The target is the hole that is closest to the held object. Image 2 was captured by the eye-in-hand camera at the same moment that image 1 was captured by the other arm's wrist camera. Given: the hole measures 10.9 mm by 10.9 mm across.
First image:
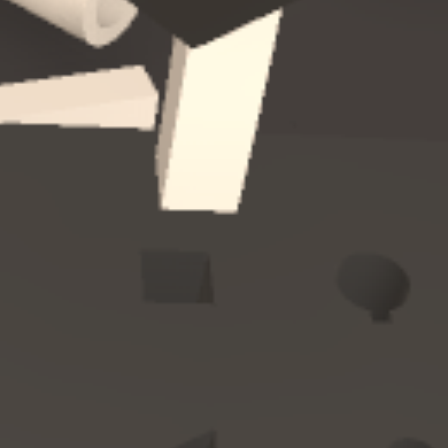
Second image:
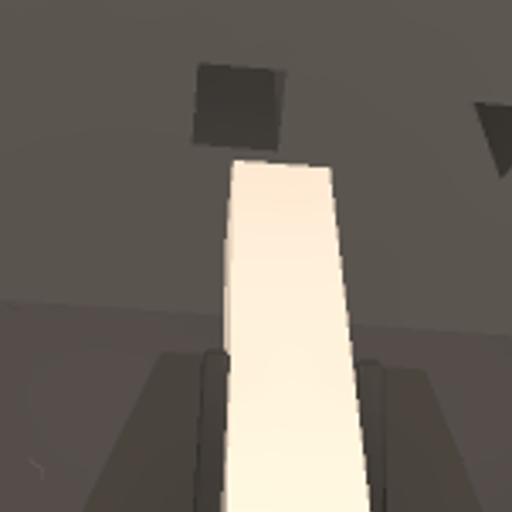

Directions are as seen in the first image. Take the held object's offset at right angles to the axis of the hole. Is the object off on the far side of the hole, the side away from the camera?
No
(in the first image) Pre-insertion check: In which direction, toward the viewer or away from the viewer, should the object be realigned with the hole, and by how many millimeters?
Away from the viewer, 5 mm
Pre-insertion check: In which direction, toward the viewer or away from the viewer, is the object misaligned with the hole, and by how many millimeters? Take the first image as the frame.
Toward the viewer, 5 mm
